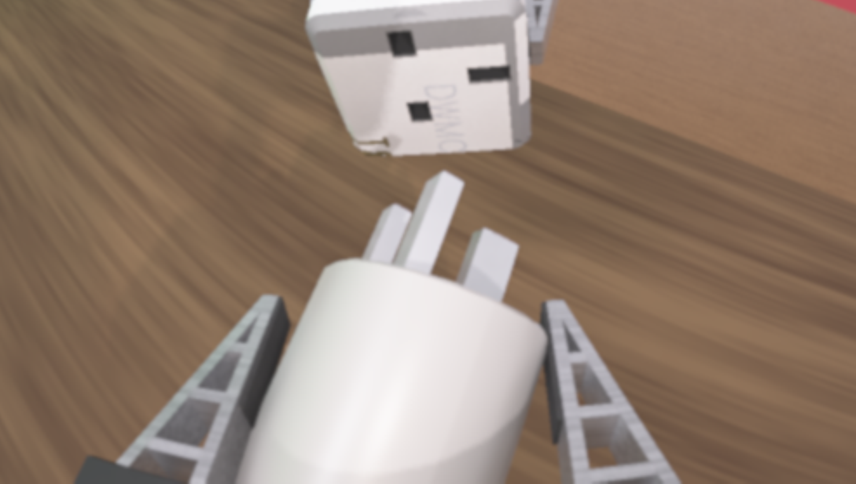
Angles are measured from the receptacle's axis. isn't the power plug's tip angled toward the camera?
yes
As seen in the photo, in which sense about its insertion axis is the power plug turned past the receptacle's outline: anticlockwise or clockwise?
clockwise
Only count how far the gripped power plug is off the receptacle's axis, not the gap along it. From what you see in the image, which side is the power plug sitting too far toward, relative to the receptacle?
The right
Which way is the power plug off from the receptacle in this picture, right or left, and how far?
Right, 2.1 mm
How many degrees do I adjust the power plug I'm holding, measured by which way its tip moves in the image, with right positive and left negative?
-18°
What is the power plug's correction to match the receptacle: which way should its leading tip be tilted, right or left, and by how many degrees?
Left, 18 degrees
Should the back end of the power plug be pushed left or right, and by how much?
Right, 18°
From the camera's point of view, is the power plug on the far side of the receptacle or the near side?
The far side
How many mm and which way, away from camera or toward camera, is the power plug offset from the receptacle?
3.6 mm away from the camera.
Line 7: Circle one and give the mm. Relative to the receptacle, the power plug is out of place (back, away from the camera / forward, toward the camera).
Back, away from the camera, 3.6 mm
